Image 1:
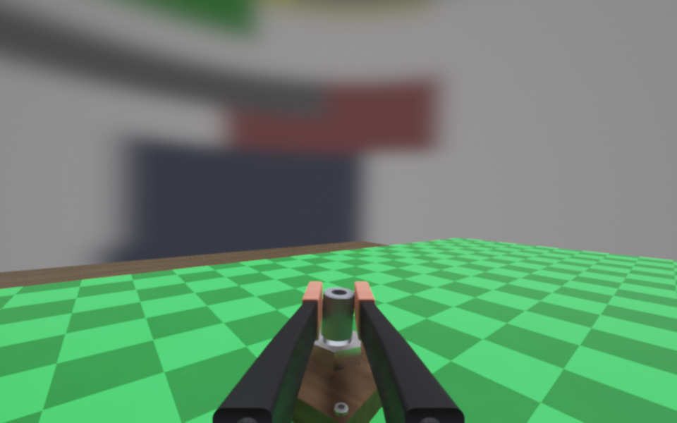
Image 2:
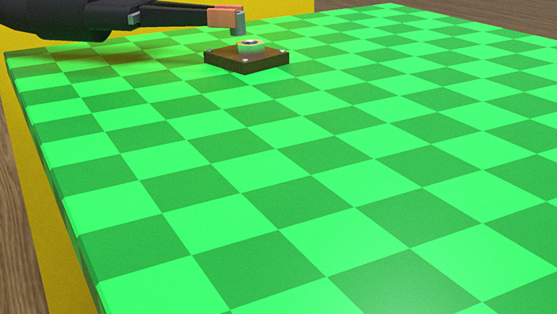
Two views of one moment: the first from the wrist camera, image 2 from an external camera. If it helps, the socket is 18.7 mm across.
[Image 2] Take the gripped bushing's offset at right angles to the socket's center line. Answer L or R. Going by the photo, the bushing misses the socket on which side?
L
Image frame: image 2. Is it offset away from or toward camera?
Away
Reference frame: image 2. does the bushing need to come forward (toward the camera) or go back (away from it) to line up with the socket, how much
forward, 4 mm
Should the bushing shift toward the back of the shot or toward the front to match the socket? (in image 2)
Toward the front
